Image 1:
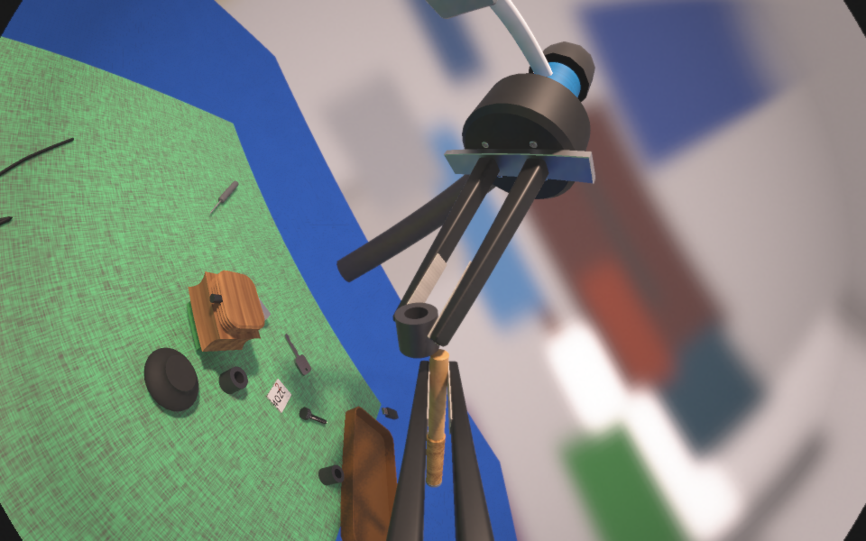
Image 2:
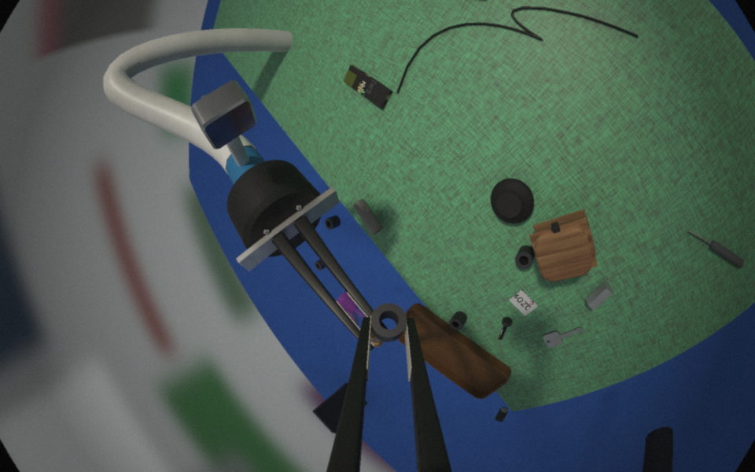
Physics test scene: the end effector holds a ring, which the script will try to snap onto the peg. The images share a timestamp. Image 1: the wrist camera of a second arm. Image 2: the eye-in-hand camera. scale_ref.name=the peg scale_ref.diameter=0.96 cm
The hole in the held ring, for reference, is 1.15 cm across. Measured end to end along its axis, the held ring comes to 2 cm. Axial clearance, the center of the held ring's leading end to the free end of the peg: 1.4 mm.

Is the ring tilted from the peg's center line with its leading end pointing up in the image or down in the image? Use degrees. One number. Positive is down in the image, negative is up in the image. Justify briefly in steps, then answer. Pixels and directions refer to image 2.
Leading end at [387, 326]
10 mm back along its center line: [388, 323]
If it were straight, that would be at [387, 324]
The difference has a component of 1.5 px up in the image
At about 1.59 px/mm, that's 1.5 / 1.59 = 0.9 mm
Its back end leans asin(0.9 / 10) = 5° that way, so its leading end points down in the image
Answer: +5
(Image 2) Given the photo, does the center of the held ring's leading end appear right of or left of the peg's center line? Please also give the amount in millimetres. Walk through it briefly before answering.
Leading end at [387, 326], peg at [371, 331]
Gap along the axis ≈ 1.4 mm
Pushed straight on, it lands at [387, 326]
Its miss has a component of 16.1 px right
Scale that way ≈ 1.53 px/mm
Offset = 16.1 / 1.53 = 10.5 mm
Answer: 10.5 mm right
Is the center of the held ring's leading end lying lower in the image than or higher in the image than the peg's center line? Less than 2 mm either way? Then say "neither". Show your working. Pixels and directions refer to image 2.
Leading end at [387, 326], peg at [371, 331]
Gap along the axis ≈ 1.4 mm
Pushed straight on, it lands at [387, 326]
Its miss has a component of 4.9 px up in the image
Scale that way ≈ 1.5 px/mm
Offset = 4.9 / 1.5 = 3.3 mm
Answer: higher
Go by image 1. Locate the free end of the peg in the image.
[439, 353]
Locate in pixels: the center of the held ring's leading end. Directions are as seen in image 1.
[419, 346]
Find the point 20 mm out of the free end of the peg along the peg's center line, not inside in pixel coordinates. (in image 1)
[440, 318]
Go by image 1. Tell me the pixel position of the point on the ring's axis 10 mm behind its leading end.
[417, 329]
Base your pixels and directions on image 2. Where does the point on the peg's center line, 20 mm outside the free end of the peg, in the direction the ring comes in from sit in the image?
[369, 328]
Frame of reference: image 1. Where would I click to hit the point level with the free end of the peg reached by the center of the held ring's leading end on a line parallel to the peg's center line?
[419, 348]
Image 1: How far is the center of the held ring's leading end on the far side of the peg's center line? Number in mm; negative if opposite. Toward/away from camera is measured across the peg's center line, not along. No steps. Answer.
+4.4
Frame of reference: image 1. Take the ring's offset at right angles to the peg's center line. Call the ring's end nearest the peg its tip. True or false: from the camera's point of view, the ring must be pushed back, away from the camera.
False
